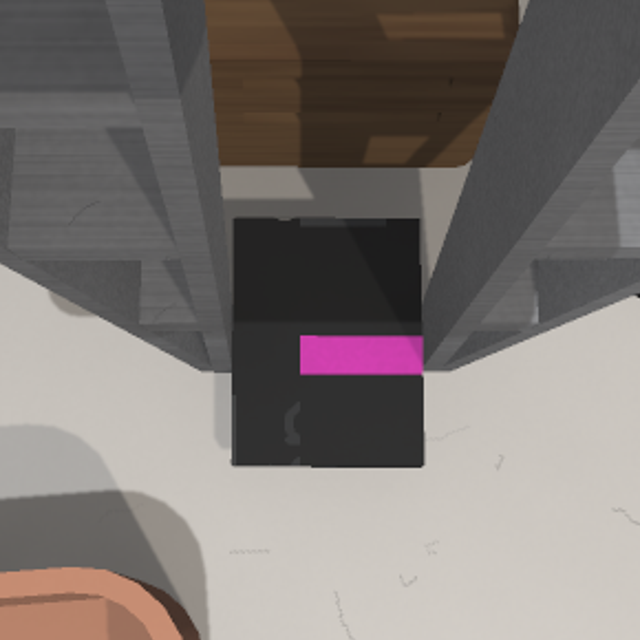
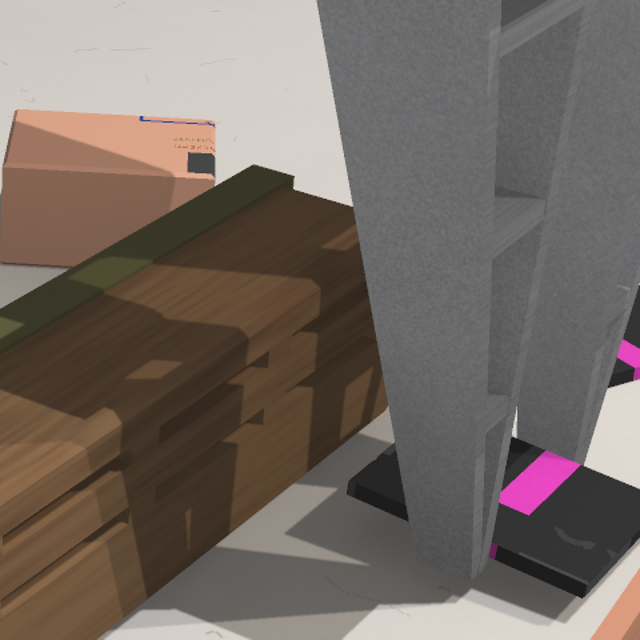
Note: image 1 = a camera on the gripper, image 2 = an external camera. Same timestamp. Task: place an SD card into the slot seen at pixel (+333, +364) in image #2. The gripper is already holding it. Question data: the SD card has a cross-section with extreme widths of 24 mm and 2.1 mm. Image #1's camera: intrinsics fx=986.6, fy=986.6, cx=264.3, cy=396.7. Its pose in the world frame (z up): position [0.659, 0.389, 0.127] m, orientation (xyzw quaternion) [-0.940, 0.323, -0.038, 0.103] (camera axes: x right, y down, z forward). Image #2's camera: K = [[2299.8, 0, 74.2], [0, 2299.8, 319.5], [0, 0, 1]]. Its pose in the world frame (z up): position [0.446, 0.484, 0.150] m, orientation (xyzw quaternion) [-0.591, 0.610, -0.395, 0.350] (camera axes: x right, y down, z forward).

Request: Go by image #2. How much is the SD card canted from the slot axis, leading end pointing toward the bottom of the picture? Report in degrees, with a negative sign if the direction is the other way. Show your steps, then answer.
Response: Leading end at (392, 448)
30 mm back along its center line: (611, 541)
If it were straight, that would be at (614, 525)
The difference has a component of 16.2 px toward the bottom of the picture
At about 8.29 px/mm, that's 16.2 / 8.29 = 2.0 mm
Its back end leans asin(2.0 / 30) = 4° that way, so its leading end points toward the top of the picture
Final answer: -4
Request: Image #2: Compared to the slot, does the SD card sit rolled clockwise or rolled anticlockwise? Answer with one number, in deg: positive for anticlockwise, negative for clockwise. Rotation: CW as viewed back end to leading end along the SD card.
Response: 1
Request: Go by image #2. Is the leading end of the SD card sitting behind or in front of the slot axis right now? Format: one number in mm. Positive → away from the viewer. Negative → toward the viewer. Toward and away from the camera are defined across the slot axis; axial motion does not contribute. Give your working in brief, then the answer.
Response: Image #2: leading end at (392, 448), slot at (333, 364)
Image #1: leading end at (326, 220), slot at (341, 117)
Let g be the gap along the axis, d the offset away from image #2's camera, and s the offset downward in image #2
s ≈ 7.7 mm
In image #2 it looks 10.4 mm out along the axis: 0.92 g + 0.4 d - 0.01 s = 10.4
In image #1 it looks -2.2 mm across the axis (right is positive): 0.81 d - 0.58 s = -2.2
Solving: g = 10.2 mm, d = 2.8 mm
Final answer: 2.8
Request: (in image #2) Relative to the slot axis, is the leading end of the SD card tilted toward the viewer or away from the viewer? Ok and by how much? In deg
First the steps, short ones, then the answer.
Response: If it were straight, the SD card would be seen about 69° from end-on
It's seen about 71° from end-on
Its back end leans 71 - 69 = 2° away from the viewer, so its leading end points toward the viewer
Final answer: toward, 2°
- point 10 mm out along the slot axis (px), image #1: (343, 192)
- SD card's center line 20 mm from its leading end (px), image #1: (326, 372)
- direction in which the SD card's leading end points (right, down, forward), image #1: [0.00, -0.99, 0.14]
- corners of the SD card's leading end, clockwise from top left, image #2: (348, 479), (437, 405), (434, 419), (345, 494)
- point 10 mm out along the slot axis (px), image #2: (403, 388)
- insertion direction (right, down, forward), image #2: [-0.82, -0.28, 0.50]
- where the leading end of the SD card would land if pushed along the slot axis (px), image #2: (322, 424)
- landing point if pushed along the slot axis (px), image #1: (325, 147)
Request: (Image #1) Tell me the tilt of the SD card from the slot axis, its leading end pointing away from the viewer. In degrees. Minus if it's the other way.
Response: -4
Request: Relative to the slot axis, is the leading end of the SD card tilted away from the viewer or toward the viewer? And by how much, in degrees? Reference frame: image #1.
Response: toward, 4°
